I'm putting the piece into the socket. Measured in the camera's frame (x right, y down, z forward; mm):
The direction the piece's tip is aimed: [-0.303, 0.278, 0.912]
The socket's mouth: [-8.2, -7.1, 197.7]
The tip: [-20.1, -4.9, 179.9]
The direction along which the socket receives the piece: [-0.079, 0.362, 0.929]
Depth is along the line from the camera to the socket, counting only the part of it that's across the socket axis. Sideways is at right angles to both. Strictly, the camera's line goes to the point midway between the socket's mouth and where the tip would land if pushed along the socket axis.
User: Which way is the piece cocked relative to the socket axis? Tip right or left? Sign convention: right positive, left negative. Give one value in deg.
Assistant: -13.1

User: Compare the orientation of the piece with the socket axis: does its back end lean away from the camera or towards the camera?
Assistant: Towards

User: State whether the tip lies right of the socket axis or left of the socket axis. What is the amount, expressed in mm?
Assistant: 13.1 mm left

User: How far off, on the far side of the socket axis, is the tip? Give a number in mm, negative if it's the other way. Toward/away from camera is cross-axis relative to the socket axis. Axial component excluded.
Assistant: -8.5
